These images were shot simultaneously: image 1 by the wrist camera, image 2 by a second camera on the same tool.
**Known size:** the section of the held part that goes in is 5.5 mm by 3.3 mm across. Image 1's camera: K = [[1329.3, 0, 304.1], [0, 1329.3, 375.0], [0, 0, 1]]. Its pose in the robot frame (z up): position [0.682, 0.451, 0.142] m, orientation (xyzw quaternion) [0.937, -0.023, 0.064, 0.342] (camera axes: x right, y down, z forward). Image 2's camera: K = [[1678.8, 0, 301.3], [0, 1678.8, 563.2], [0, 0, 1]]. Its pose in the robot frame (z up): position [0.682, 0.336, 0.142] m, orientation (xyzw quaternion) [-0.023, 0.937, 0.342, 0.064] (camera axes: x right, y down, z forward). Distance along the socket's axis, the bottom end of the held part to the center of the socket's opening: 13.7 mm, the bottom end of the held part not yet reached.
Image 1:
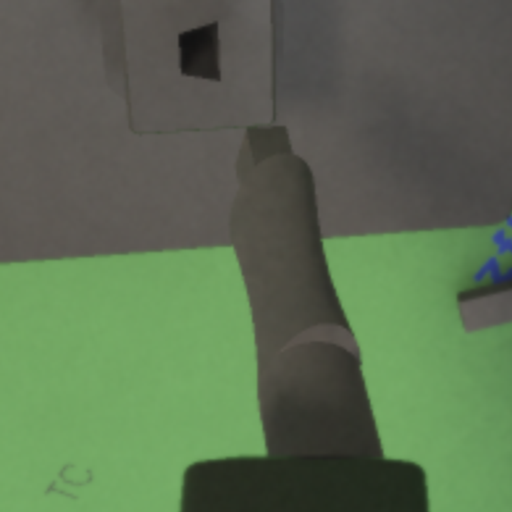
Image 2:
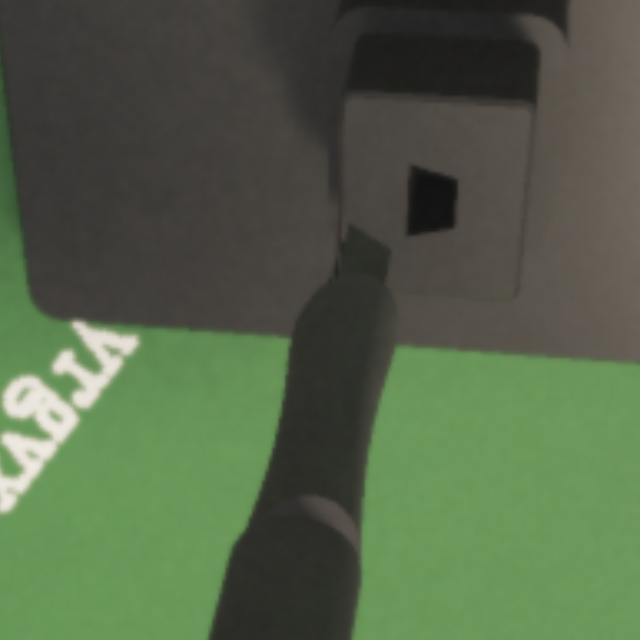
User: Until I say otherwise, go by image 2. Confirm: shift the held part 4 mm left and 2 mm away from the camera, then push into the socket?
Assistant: No. That move goes the wrong way. Roll the held part 17 deg counterclockwise, as seen from its tail end. Move the held part 4 mm right and 2 mm away from the camera. Then guide it straight in.
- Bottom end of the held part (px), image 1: (258, 149)
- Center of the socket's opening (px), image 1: (199, 53)
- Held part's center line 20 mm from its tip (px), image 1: (287, 284)
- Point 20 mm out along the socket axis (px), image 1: (218, 165)
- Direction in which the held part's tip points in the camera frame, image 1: [-0.13, -0.63, 0.77]
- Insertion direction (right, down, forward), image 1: [-0.14, -0.64, 0.76]
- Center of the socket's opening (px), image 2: (432, 202)
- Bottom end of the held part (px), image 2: (360, 263)
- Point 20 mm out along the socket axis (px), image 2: (408, 348)
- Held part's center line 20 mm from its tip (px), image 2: (323, 438)
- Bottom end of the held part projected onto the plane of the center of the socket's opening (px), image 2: (380, 169)
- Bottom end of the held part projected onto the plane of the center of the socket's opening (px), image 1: (242, 74)
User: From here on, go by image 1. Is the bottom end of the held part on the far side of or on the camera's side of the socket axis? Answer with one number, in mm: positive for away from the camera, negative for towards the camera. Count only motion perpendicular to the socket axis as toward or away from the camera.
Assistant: 3
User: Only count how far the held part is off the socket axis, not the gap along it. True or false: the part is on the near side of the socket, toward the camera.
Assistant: False
